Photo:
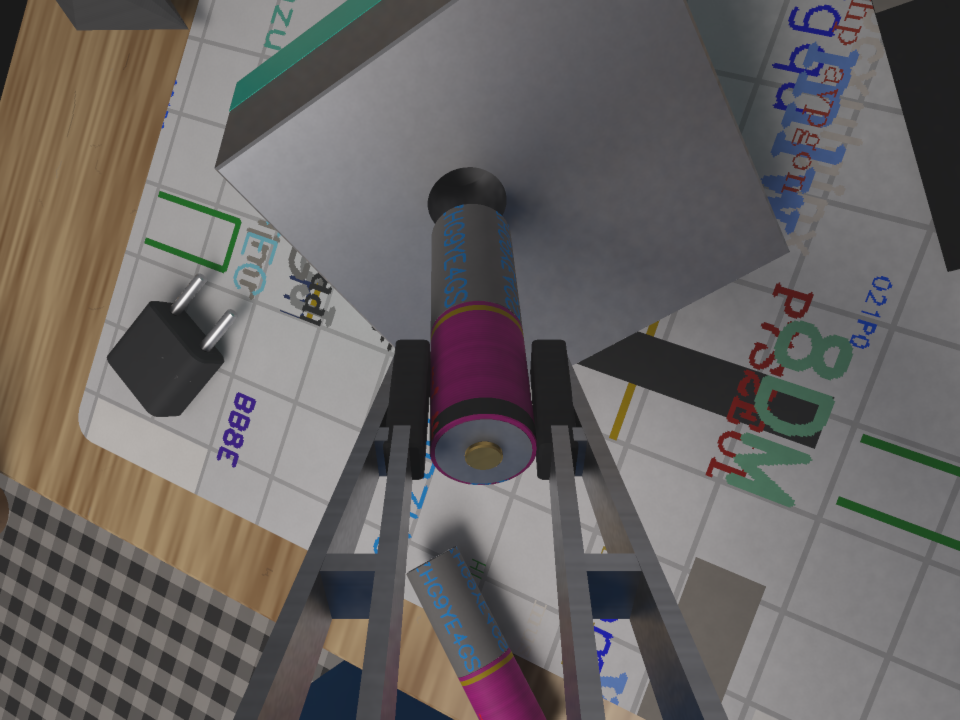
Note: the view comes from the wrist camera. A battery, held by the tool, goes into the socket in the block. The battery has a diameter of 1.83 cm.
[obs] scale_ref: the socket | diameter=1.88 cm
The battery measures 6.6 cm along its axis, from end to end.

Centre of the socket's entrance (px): x=467, y=203
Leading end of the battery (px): x=471, y=237
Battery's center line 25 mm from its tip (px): x=475, y=305
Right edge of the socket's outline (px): x=506, y=195
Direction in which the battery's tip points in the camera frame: [-0.04, -0.68, 0.74]

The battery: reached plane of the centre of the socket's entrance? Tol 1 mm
No
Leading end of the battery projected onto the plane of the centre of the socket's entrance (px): x=466, y=215

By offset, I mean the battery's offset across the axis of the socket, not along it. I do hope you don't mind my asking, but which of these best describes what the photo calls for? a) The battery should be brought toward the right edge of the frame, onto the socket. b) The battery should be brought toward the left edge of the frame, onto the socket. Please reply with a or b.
a

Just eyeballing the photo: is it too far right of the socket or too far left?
It's too far left.

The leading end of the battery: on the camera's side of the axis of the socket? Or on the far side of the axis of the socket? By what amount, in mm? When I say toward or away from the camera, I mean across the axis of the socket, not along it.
3 mm to the far side

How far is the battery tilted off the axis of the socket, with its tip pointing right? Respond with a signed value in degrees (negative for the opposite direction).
+5

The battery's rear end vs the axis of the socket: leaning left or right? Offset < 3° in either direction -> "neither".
Left
